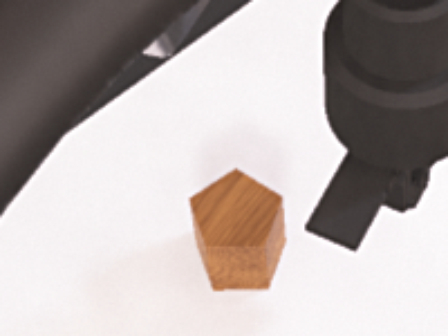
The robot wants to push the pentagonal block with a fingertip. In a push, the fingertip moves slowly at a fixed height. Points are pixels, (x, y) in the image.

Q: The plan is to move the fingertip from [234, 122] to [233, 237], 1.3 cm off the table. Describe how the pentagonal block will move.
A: It slides along with almost no turn.
